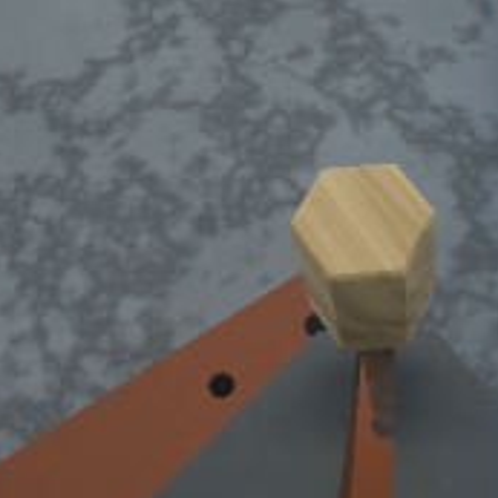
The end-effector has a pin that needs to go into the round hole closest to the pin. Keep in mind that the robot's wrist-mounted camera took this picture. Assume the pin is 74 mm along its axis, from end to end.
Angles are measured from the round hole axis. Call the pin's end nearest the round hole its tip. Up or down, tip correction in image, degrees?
Up 4°
